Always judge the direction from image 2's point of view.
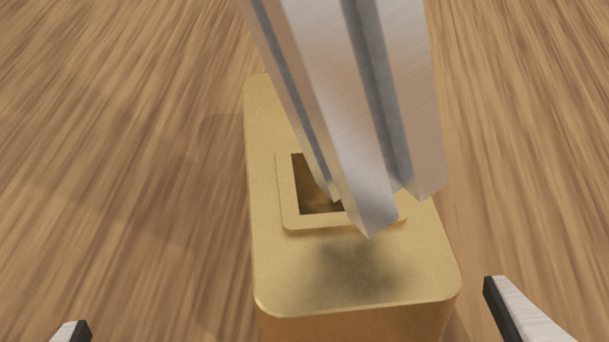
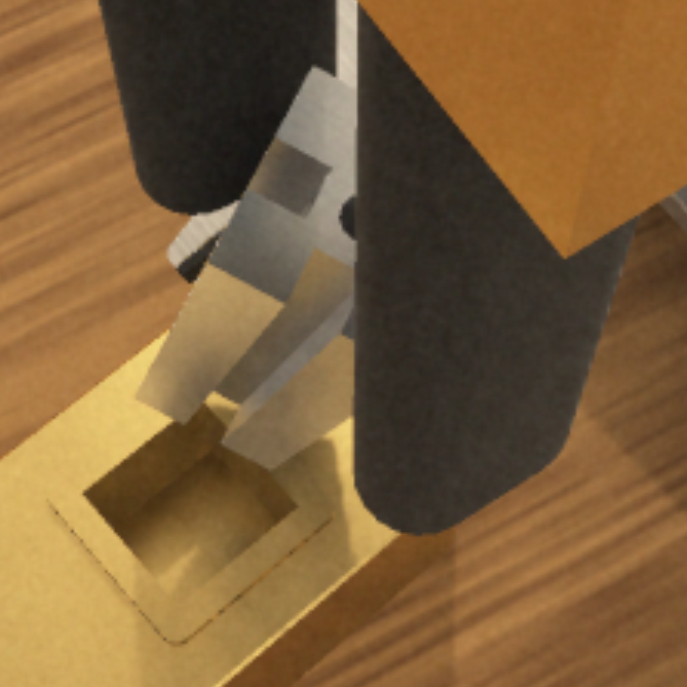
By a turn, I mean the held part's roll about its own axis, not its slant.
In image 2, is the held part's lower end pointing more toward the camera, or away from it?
away
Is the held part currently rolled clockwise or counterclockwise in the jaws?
counterclockwise
